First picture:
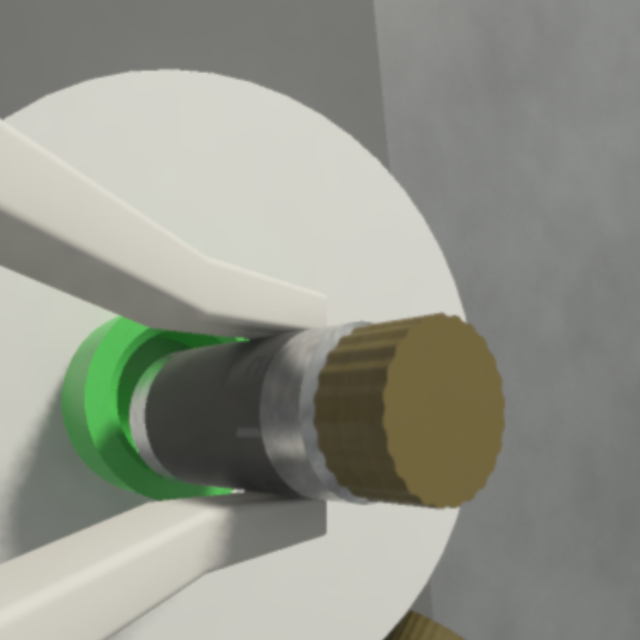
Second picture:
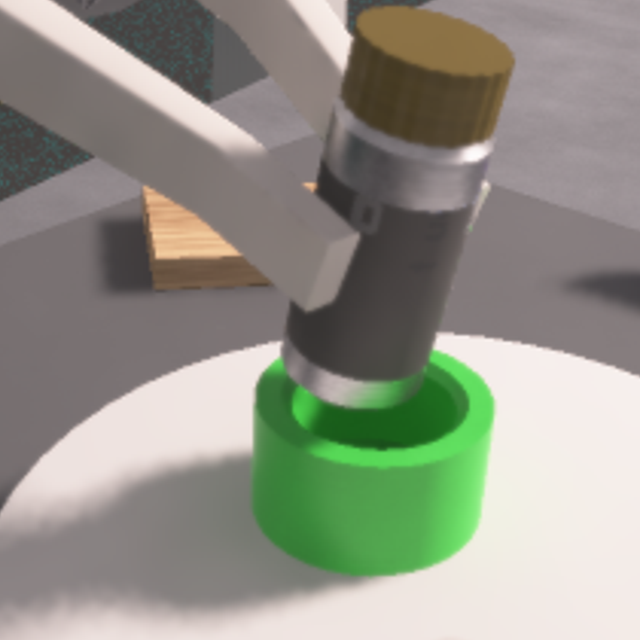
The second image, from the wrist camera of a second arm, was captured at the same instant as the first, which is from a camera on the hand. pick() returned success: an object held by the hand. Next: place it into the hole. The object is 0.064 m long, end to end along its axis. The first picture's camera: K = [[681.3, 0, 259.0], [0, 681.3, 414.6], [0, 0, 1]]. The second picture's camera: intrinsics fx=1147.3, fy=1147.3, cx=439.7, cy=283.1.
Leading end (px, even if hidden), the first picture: (184, 417)
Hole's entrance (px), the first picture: (190, 400)
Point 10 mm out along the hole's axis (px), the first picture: (208, 399)
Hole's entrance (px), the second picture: (375, 396)
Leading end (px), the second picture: (350, 369)
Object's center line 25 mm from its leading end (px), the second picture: (380, 255)
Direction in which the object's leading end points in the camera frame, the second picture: [-0.24, 0.82, 0.52]
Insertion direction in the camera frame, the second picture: [-0.10, 0.89, 0.44]
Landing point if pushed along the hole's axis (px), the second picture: (348, 395)
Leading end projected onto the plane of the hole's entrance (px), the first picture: (174, 417)

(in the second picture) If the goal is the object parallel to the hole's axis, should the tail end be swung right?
No

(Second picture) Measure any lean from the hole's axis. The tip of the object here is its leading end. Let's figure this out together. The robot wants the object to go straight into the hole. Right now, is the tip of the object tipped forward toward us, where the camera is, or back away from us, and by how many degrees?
Back away from us, 6 degrees.

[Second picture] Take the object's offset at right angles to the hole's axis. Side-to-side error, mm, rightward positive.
-4.9 mm
